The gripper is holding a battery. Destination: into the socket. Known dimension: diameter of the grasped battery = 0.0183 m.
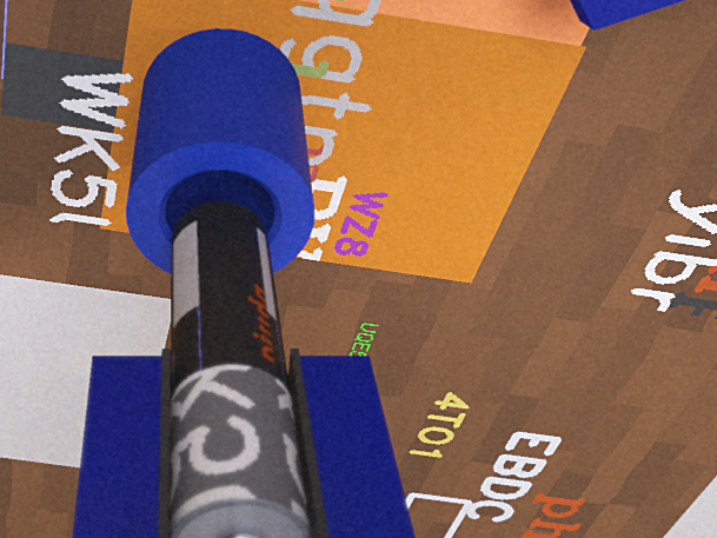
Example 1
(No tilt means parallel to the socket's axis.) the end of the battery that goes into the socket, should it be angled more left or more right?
right
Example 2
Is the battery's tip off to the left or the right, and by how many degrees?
The left, 3°
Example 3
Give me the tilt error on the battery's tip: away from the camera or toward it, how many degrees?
Away from the camera, 5°
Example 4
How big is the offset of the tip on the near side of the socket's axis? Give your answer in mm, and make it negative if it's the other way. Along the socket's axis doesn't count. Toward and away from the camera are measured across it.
-3.9
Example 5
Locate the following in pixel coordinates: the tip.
(219, 240)
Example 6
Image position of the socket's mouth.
(219, 218)
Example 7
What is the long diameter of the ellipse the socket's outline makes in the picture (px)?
110
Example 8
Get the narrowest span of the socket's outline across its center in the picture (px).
83
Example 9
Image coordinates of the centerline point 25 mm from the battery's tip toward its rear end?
(225, 331)
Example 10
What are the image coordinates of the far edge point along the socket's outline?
(219, 258)
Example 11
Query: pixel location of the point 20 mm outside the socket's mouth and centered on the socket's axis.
(219, 295)
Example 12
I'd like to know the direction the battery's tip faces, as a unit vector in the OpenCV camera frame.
[0.00, -0.51, 0.86]
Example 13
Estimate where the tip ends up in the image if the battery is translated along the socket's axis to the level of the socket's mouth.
(219, 233)
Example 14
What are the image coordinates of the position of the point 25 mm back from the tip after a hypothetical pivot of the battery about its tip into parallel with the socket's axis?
(218, 341)
